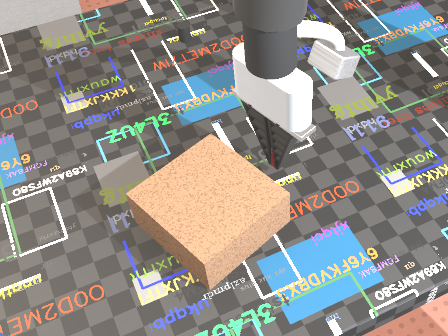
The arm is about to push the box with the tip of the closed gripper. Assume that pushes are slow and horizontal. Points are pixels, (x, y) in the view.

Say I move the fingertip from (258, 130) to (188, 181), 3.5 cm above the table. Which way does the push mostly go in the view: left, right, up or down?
left

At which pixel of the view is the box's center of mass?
(210, 207)

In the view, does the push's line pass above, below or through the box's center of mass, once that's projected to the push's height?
Above it

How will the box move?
It slides, and turns counterclockwise by about 20° (seen from above).
